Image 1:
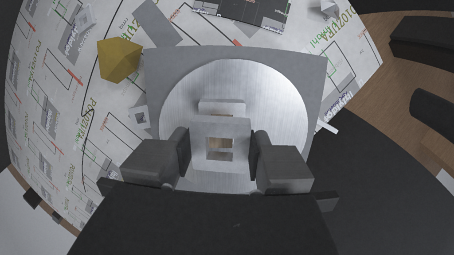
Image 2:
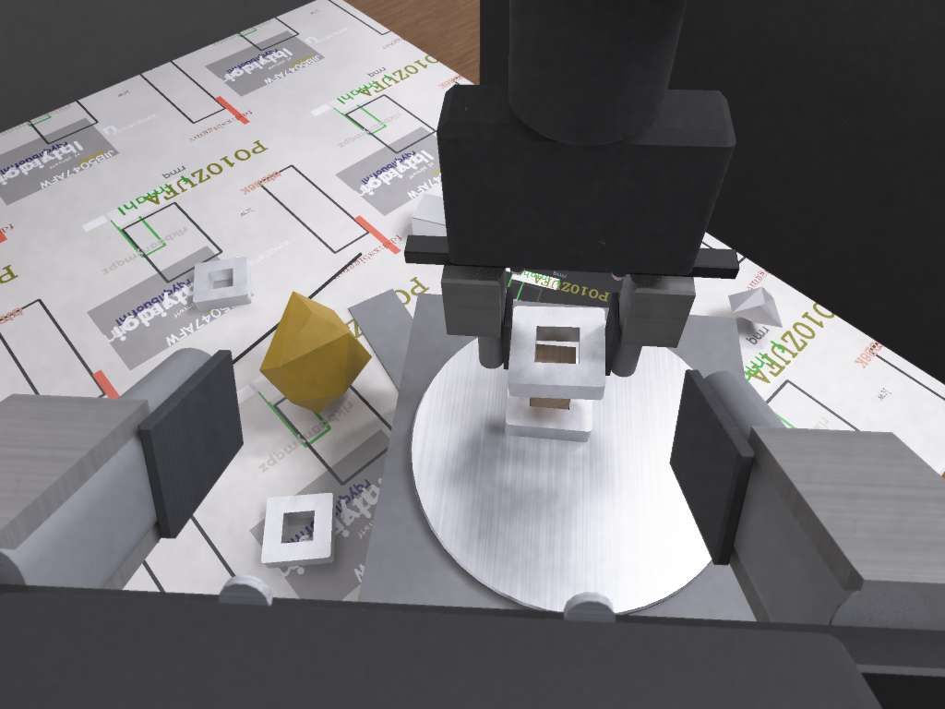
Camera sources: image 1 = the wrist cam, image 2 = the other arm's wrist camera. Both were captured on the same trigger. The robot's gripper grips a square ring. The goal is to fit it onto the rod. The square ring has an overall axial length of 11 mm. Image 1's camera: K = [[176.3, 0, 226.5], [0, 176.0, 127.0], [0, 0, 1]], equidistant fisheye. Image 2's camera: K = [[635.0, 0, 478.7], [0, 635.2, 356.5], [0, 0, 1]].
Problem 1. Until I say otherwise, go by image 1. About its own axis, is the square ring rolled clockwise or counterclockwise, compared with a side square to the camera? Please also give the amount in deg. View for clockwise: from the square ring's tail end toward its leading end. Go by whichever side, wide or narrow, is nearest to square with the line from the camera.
10 degrees counterclockwise
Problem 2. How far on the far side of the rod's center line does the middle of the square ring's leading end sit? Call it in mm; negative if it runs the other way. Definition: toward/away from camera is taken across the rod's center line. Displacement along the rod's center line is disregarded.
0.7
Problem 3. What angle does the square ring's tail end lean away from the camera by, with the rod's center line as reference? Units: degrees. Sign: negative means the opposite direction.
2
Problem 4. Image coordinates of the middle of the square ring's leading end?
[221, 141]
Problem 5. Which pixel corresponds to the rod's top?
[220, 137]
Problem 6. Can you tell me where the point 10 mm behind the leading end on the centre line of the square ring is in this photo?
[219, 149]
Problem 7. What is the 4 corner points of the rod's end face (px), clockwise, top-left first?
[208, 126], [233, 127], [232, 148], [209, 147]
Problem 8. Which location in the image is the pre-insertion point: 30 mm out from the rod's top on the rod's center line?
[219, 162]
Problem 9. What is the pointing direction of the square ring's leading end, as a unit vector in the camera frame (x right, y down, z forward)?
[0.08, -0.44, 0.89]
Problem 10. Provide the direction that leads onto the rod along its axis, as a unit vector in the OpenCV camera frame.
[-0.01, -0.42, 0.91]
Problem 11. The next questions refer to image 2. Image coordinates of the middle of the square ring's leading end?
[557, 358]
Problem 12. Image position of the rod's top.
[555, 361]
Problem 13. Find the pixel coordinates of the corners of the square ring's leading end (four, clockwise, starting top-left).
[514, 320], [602, 323], [603, 400], [508, 396]
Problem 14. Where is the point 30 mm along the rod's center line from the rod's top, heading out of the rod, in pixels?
[563, 319]
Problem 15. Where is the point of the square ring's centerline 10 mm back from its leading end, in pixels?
[557, 345]
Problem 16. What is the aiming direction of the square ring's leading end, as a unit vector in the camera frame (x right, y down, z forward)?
[0.09, 0.54, 0.84]
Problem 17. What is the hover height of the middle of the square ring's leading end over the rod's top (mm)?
3.4
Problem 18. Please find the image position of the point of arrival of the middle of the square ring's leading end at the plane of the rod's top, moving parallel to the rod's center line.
[556, 363]
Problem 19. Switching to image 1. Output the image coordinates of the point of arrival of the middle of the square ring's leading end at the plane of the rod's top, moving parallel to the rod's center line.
[221, 138]
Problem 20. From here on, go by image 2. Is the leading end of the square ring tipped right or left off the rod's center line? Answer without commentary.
Right
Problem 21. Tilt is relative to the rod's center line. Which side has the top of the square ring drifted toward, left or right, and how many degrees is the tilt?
Left, 5°
